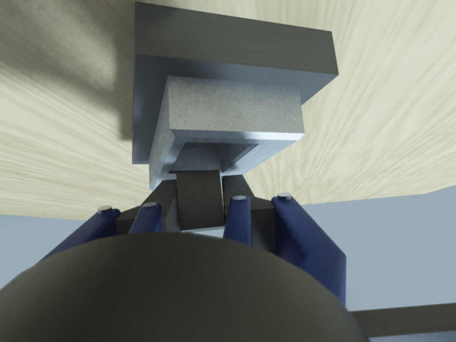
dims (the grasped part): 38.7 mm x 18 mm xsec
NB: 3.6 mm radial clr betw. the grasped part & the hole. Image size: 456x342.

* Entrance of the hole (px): (207, 160)
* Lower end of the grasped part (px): (201, 179)
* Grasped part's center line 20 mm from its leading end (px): (205, 222)
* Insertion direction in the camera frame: [-0.08, -0.97, 0.21]
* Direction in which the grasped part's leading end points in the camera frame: [-0.10, -0.97, 0.21]
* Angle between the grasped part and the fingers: 65°
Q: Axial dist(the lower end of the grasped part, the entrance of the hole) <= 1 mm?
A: No
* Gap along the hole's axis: 0.46 cm
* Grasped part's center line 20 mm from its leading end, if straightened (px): (204, 222)
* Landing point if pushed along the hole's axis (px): (201, 170)
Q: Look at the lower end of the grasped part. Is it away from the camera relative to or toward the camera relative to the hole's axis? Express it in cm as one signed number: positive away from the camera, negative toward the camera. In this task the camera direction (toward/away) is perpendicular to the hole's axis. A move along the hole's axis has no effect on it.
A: 1.81
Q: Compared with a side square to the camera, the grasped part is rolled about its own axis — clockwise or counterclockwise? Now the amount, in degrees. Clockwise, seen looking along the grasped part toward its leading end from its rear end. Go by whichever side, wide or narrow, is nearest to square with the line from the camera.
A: Counterclockwise, 4°
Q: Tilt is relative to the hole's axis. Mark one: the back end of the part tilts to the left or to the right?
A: right
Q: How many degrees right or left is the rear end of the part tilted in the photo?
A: 2° right.
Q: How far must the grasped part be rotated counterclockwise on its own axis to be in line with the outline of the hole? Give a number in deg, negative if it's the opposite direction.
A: -17
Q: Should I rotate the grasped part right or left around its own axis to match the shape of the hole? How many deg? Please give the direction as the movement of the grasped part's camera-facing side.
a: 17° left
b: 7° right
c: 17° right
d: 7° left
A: c
